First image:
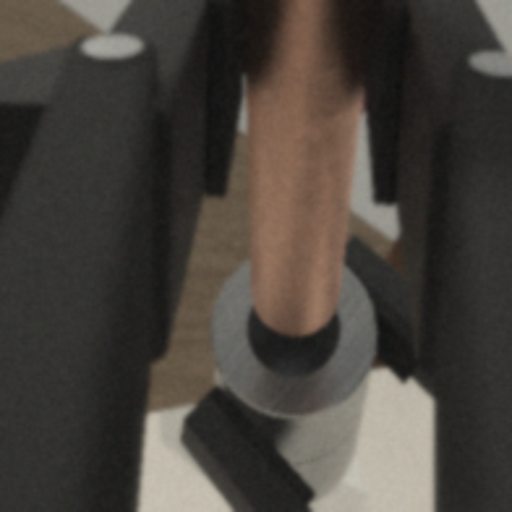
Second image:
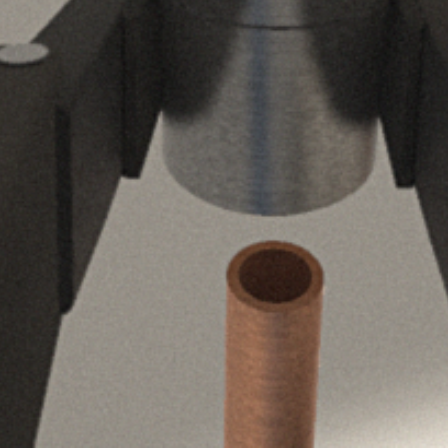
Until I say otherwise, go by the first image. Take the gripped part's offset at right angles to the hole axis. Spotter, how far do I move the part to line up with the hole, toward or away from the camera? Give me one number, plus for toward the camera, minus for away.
-2.1 mm
